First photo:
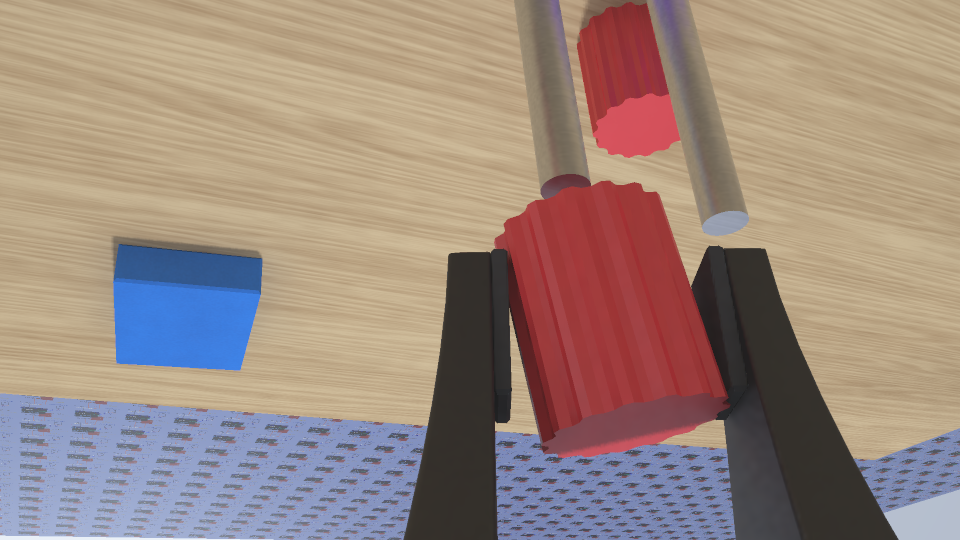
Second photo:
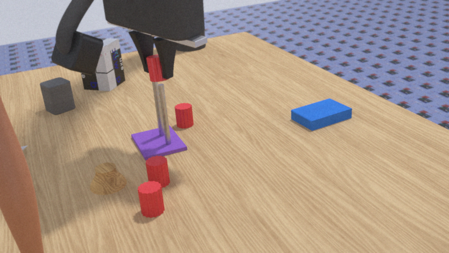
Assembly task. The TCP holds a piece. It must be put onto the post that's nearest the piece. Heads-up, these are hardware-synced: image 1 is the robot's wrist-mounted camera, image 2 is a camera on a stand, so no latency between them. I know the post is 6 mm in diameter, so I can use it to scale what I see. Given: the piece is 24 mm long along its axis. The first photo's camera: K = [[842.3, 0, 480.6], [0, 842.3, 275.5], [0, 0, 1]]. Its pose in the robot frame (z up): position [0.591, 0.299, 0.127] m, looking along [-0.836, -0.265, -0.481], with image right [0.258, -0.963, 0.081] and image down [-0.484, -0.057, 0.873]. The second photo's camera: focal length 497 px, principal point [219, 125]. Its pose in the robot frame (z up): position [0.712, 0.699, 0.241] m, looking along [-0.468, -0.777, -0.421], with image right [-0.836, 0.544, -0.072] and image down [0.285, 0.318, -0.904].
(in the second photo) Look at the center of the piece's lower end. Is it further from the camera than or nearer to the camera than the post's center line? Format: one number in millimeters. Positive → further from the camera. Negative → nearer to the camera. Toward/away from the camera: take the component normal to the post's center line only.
+1
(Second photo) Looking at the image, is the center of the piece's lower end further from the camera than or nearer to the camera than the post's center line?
Further
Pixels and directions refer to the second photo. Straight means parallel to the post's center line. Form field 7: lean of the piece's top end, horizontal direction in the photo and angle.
Left, 2°
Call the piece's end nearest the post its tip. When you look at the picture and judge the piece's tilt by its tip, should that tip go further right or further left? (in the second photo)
The tip should go further left.
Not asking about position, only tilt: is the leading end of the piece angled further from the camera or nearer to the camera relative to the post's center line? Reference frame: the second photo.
Nearer
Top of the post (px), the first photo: [565, 189]
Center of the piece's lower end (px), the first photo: [578, 229]
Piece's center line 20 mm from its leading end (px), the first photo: [625, 392]
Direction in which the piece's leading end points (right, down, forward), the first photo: [-0.19, -0.88, 0.43]
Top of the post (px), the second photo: [160, 84]
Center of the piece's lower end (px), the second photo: [160, 79]
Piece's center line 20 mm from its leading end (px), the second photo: [156, 59]
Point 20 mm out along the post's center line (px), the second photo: [158, 65]
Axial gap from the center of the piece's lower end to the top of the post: 5 mm
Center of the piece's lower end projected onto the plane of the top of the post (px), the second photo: [160, 84]
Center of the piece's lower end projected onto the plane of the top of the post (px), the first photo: [572, 192]
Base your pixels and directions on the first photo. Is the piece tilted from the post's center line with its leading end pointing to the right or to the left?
Left
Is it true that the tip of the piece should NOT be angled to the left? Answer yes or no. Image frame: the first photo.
yes
